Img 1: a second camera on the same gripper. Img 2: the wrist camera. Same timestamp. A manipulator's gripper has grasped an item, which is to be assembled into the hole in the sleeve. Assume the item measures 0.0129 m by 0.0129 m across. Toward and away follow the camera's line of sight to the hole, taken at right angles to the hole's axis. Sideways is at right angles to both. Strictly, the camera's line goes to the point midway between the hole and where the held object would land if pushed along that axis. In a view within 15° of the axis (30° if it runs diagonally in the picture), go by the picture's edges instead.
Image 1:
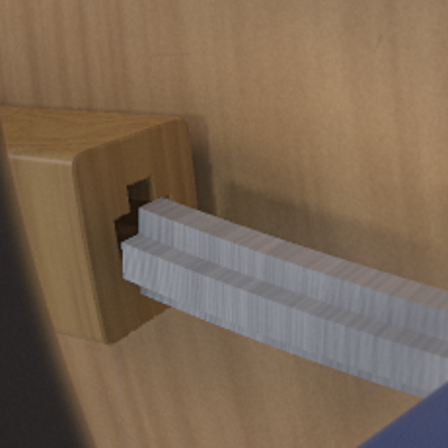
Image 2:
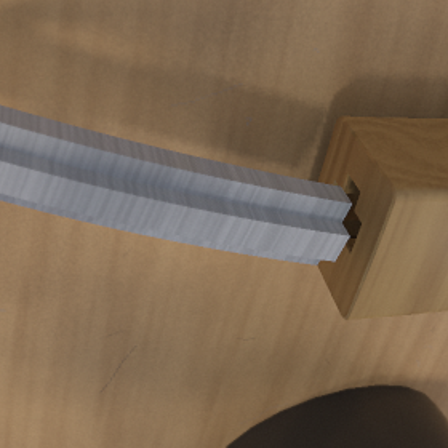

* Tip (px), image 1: [151, 245]
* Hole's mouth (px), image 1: [146, 226]
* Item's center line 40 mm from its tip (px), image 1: [396, 333]
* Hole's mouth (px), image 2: [342, 215]
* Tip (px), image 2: [329, 226]
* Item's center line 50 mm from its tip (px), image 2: [38, 163]
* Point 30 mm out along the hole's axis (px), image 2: [175, 211]
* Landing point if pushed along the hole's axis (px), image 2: [352, 226]
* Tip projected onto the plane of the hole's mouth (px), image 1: [129, 242]
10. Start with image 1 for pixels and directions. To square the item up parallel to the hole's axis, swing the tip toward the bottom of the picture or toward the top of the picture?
Down
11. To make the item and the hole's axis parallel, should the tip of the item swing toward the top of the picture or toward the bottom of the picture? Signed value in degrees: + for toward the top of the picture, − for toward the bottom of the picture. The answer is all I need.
-10
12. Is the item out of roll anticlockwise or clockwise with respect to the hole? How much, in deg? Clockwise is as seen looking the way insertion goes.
0 degrees
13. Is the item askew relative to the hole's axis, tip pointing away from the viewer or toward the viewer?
Toward
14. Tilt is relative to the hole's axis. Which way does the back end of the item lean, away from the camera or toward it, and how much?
Away from the camera, 3 degrees.
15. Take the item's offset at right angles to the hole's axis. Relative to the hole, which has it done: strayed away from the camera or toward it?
toward
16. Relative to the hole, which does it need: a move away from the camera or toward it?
away
